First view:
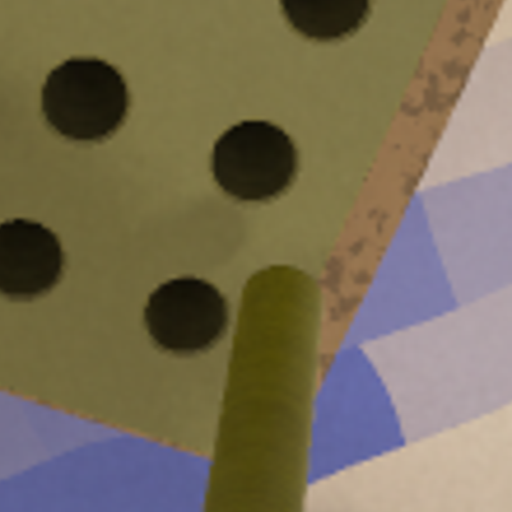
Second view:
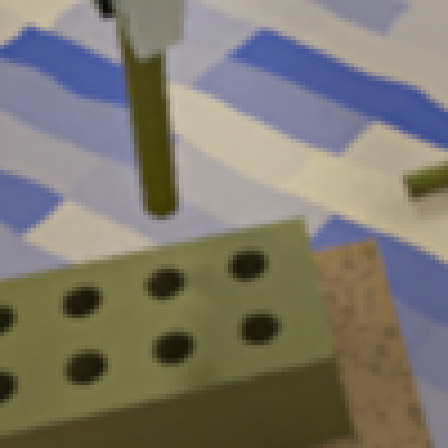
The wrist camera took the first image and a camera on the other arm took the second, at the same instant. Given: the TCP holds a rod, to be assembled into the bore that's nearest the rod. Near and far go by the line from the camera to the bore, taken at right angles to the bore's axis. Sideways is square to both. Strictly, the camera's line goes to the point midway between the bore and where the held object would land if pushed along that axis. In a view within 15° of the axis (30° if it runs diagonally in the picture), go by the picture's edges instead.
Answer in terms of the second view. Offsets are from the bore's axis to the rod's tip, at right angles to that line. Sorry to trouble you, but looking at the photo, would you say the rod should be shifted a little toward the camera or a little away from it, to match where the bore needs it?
toward

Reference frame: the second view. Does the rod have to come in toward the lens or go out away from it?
in

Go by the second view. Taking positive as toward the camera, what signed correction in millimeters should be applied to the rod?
+1.5 mm

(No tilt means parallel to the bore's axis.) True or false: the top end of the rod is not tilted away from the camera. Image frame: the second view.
True

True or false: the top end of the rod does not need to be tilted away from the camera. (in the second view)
False

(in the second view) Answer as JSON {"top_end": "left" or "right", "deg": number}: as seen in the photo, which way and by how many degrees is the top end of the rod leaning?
{"top_end": "right", "deg": 8}

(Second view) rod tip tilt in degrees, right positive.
-8

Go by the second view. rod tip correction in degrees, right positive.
8

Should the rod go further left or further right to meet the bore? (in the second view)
left

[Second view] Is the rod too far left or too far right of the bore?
right
